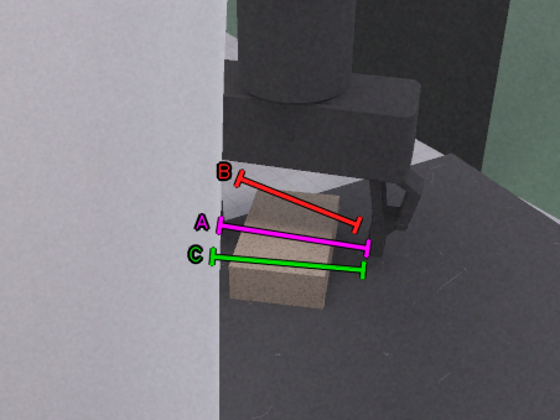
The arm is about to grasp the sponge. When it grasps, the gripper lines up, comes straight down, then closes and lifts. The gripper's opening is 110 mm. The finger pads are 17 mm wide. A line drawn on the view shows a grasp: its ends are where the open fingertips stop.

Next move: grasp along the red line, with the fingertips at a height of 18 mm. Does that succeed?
No.
